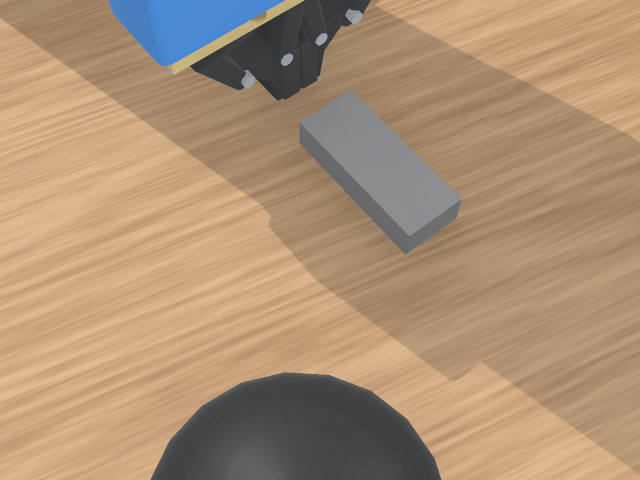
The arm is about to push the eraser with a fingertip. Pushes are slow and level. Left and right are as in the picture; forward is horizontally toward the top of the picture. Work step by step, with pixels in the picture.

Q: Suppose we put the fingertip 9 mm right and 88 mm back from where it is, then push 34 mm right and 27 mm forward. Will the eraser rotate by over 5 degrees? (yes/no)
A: Center of mass: (377, 169)
Path: (312, 301) to (419, 224)
Looking along the push, its line passes 25 mm right of the center of mass.
Pushing on the right turns it counterclockwise.
Answer: yes
